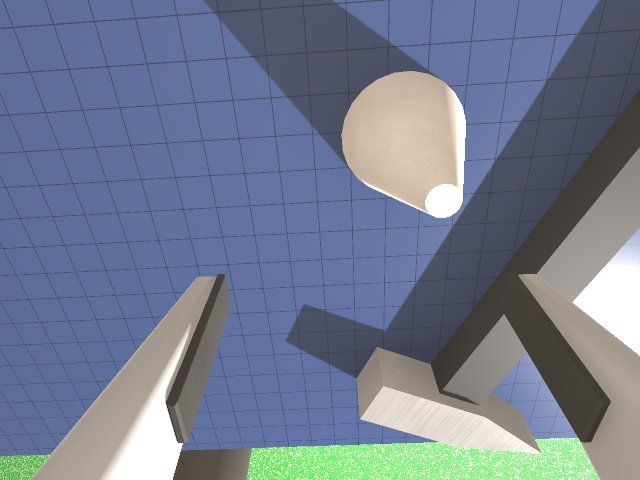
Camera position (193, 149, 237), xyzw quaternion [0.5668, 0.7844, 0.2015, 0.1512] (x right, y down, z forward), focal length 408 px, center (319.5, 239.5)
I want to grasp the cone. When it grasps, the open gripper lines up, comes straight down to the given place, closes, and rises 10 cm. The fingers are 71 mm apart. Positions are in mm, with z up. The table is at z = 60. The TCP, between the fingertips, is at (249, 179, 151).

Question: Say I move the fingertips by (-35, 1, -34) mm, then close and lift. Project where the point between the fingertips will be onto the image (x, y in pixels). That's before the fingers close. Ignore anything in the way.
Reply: (400, 128)

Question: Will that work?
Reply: No.

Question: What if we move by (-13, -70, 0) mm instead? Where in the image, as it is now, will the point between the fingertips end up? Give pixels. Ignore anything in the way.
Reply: (88, 164)

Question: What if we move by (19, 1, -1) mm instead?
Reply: (344, 341)

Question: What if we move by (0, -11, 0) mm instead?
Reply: (324, 278)
